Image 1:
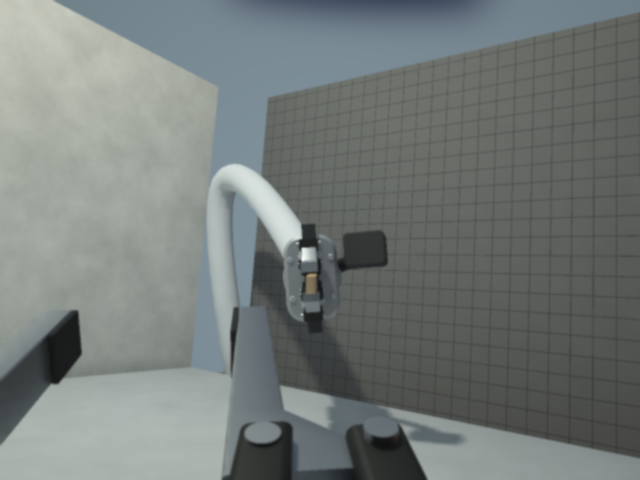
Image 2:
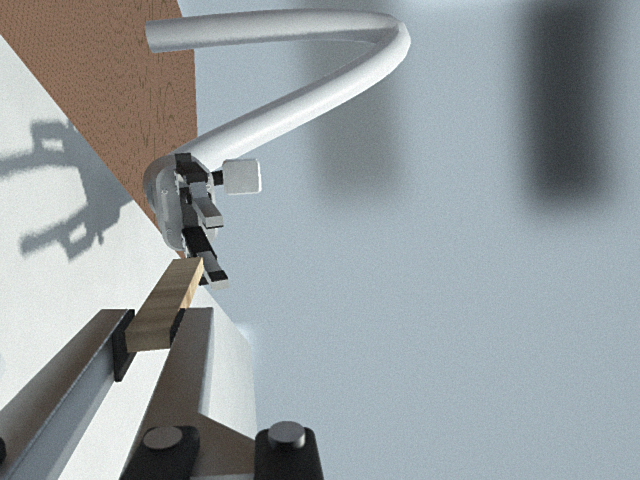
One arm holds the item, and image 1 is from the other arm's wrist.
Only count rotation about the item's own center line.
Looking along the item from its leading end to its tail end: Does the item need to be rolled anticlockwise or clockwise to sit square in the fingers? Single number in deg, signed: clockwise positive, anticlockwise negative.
-5
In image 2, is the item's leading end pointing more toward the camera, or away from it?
Away
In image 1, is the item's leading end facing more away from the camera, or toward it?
Toward
